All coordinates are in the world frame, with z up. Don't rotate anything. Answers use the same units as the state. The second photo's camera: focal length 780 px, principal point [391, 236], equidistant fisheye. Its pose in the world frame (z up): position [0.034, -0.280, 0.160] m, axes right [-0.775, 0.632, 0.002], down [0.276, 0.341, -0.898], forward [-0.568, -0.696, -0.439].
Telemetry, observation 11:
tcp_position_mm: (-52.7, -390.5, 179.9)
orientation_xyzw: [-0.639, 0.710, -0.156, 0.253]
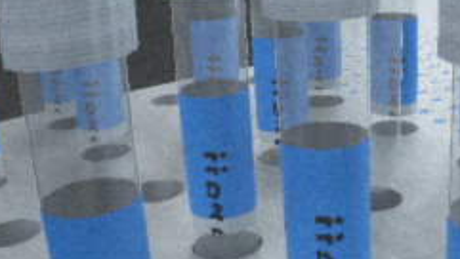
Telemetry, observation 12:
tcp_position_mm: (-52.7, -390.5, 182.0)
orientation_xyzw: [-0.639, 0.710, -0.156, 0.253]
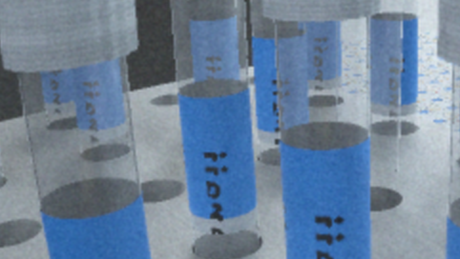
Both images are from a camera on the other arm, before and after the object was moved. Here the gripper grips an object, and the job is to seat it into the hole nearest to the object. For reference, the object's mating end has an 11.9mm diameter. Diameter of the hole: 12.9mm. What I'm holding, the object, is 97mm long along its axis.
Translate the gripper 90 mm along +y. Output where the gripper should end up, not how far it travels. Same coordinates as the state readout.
(-52.7, -300.5, 182.0)
